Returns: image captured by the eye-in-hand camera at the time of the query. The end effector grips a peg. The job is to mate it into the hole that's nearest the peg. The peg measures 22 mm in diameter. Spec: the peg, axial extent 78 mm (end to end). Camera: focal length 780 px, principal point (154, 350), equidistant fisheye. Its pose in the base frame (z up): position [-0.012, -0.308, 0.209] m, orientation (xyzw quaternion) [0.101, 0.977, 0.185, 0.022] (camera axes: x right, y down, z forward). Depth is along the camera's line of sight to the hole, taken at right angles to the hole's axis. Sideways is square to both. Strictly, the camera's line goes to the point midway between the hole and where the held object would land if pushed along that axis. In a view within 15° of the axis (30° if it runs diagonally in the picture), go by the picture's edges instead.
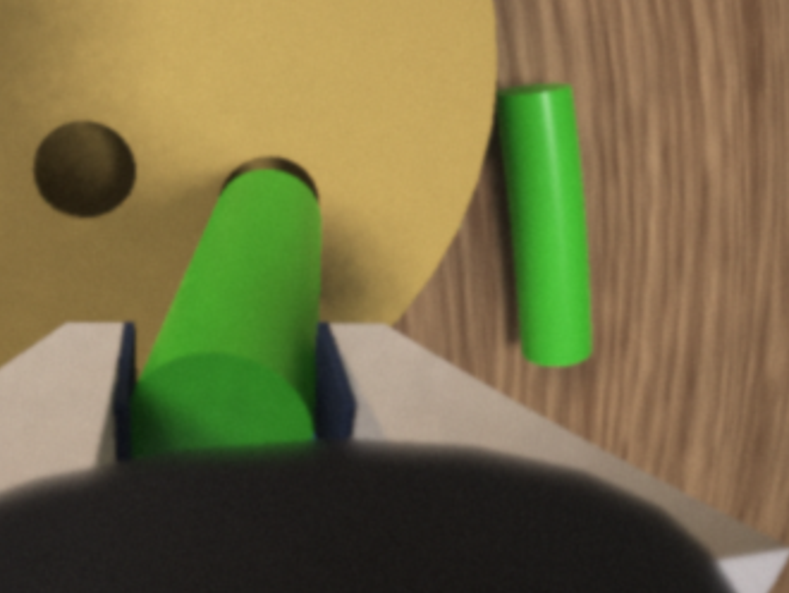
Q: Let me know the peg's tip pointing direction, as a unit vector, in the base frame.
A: [-0.22, -0.07, -0.97]
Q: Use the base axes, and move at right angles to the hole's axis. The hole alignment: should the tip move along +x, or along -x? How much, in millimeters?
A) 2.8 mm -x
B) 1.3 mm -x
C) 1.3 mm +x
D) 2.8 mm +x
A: B
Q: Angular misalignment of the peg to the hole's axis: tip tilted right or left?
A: Right
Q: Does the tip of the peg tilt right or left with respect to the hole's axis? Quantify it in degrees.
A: Right, 9°
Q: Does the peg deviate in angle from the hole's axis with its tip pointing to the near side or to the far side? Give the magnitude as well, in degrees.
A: Far side, 4°
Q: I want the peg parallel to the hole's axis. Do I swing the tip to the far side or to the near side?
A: Near side
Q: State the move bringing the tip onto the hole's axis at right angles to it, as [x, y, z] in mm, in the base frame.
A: [-1.3, 0.3, 0.0]
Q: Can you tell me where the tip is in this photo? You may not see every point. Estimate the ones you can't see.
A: (267, 221)
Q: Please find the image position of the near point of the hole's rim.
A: (253, 158)
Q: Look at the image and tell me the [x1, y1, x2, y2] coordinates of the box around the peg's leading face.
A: [214, 170, 321, 271]
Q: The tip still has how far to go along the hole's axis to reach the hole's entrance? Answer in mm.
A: 10.3 mm
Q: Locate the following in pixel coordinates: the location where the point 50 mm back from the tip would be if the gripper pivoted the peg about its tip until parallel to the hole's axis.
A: (302, 337)
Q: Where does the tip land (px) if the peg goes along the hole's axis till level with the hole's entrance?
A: (262, 205)
